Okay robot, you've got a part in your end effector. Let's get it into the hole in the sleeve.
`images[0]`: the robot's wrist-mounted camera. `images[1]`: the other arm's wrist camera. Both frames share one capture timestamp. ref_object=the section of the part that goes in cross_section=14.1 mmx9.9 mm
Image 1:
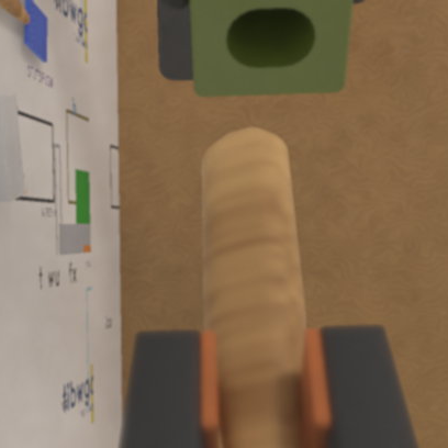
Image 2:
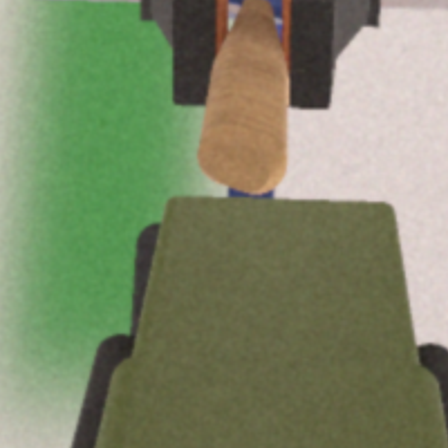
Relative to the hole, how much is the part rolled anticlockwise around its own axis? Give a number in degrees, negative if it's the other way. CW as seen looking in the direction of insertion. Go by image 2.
+18
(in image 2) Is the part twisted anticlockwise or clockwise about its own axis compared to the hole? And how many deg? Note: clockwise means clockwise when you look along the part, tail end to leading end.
Anticlockwise, 18°
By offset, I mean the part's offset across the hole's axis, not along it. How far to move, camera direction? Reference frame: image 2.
1.1 mm away from the camera.
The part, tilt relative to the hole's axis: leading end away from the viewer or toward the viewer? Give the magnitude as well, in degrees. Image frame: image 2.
0°
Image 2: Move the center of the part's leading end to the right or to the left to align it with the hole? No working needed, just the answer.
Right
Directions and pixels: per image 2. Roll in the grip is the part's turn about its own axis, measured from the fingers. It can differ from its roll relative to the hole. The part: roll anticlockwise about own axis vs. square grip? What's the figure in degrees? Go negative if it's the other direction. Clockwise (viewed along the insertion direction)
+18
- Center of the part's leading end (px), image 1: [243, 144]
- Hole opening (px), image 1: [270, 38]
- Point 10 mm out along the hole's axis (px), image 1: [273, 69]
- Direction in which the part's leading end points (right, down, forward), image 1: [0.00, -0.75, 0.66]
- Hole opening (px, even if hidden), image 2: [278, 285]
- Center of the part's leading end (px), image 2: [241, 172]
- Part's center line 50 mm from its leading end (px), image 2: [252, 54]
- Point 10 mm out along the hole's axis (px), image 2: [279, 246]
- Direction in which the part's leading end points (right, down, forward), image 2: [-0.01, 0.26, -0.97]
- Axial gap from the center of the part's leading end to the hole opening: 29.5 mm
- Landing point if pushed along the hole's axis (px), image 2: [231, 274]
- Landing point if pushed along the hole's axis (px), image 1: [238, 46]
